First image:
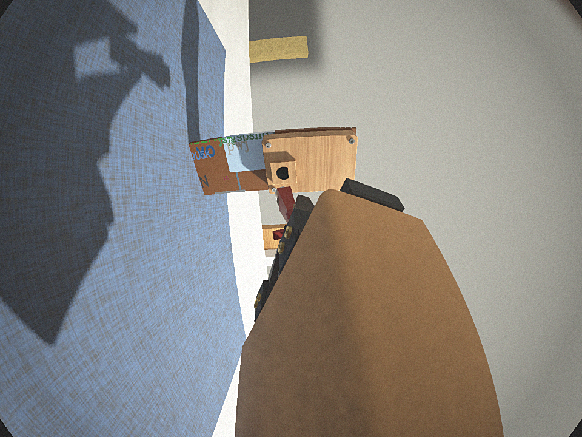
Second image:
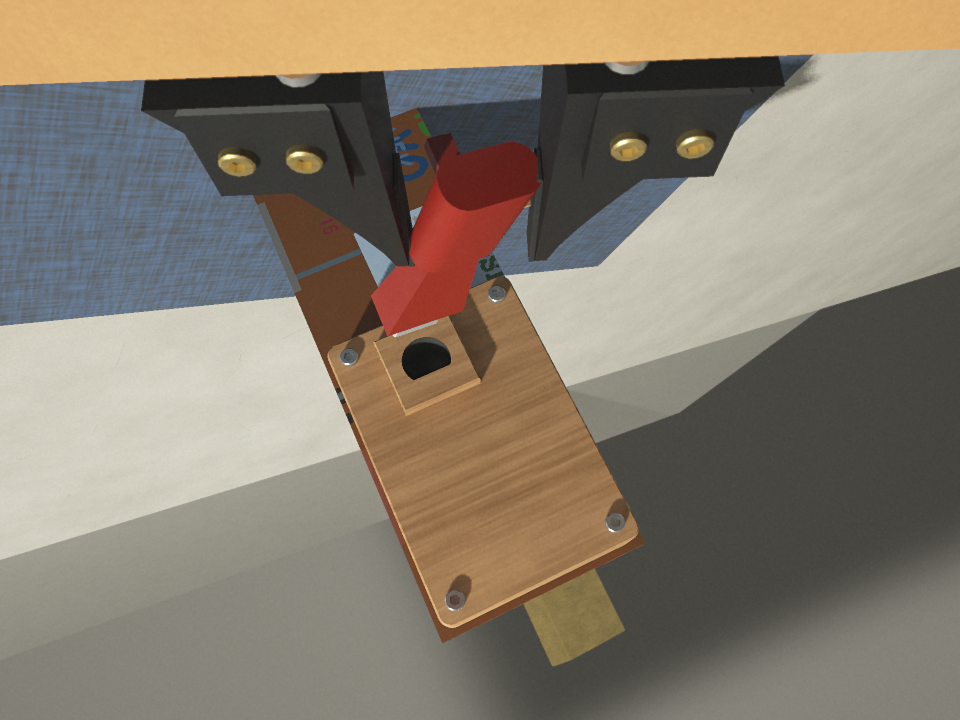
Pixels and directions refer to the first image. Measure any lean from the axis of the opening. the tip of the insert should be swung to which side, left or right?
right
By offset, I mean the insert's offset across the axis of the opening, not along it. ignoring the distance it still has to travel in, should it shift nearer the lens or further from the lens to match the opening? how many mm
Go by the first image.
nearer the lens, 2 mm
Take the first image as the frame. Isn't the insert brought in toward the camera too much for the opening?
No
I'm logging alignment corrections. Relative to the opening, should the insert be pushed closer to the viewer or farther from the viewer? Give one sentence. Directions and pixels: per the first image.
It should be pushed closer to the viewer.
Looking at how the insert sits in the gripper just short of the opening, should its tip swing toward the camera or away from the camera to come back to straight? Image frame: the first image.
Its tip should swing 13° toward the camera.
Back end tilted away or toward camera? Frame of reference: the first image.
toward
